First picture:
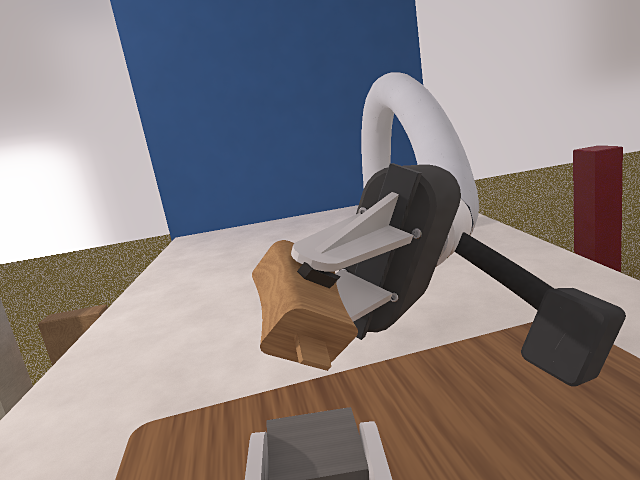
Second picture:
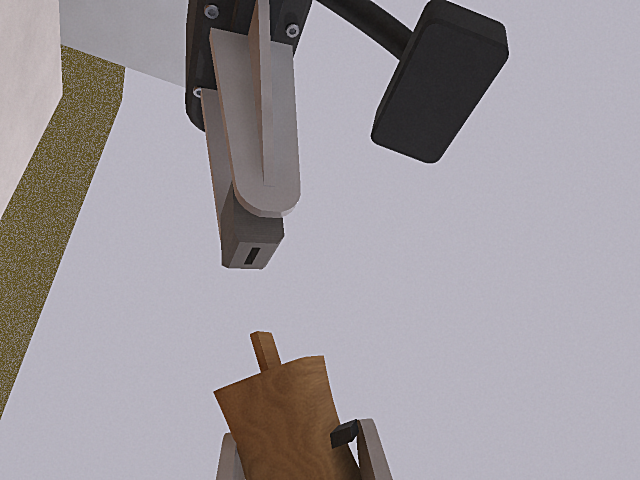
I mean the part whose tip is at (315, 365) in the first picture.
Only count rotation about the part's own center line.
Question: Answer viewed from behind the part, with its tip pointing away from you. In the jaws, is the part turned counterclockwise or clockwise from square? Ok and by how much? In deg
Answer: 16 degrees counterclockwise
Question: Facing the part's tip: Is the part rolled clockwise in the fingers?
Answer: yes
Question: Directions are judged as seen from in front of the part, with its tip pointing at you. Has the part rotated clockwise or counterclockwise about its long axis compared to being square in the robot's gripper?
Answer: clockwise
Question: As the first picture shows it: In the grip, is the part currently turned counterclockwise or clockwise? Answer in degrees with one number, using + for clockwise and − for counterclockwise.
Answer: 16
